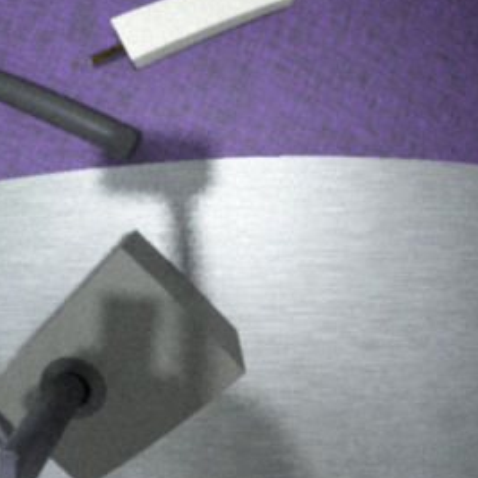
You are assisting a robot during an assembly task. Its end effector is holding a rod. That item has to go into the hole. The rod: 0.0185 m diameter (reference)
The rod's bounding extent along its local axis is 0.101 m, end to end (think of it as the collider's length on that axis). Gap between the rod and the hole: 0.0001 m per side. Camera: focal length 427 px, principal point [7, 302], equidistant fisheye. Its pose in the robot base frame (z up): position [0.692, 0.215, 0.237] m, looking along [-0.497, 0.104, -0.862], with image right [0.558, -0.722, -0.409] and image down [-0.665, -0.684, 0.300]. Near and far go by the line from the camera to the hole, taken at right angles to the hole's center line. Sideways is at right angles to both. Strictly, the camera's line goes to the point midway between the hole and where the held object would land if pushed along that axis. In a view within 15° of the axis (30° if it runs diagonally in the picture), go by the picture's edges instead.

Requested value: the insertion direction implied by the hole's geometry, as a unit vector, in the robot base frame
[0.00, 0.00, -1.00]
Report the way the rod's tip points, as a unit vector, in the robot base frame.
[0.00, 0.00, -1.00]
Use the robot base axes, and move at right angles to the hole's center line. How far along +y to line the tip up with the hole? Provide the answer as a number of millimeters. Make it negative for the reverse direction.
-2.1
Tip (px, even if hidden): [66, 389]
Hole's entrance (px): [71, 390]
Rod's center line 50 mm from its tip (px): [30, 446]
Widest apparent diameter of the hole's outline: 37 px
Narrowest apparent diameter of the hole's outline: 31 px
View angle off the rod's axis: 34°
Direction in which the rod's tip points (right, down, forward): [0.41, -0.30, 0.86]
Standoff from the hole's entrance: 0.2 mm
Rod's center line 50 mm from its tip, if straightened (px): [30, 446]
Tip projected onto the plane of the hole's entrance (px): [66, 388]
